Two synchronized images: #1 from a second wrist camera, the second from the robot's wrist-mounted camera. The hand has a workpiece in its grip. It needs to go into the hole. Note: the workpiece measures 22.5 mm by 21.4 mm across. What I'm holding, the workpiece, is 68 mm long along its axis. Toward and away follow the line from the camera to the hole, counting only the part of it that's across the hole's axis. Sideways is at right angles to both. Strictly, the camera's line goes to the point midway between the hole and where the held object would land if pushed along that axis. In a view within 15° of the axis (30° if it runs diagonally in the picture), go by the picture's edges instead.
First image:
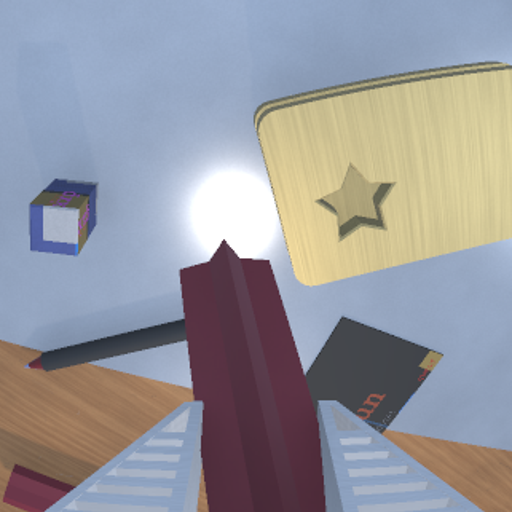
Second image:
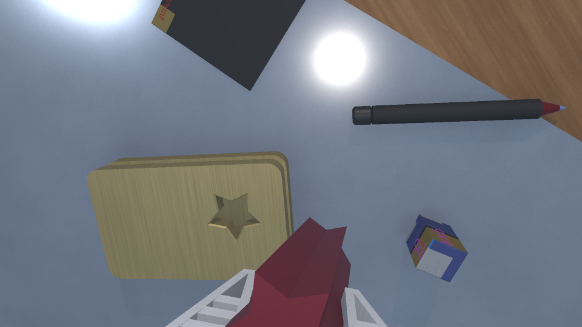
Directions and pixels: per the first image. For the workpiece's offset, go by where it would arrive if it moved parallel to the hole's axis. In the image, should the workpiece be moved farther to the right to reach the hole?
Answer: Yes

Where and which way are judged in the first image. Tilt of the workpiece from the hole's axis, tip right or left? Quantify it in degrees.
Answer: 1° left

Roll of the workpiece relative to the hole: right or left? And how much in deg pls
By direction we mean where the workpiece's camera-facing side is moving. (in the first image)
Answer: 14° right

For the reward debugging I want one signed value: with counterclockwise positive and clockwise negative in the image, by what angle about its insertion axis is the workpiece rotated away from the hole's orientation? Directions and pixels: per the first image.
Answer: -14°

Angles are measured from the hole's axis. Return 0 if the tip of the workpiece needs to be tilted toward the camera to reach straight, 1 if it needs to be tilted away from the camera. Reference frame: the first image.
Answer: 1

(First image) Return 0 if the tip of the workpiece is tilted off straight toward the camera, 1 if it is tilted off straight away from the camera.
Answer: 0
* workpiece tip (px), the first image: (224, 275)
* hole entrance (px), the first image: (358, 204)
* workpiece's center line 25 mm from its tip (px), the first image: (240, 353)
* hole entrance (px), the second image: (233, 216)
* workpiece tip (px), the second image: (322, 246)
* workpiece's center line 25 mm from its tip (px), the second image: (313, 265)
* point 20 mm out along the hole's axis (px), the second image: (219, 236)
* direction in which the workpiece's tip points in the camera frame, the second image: [0.20, -0.01, 0.98]
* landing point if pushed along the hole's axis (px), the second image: (325, 216)
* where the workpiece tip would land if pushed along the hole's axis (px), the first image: (223, 234)
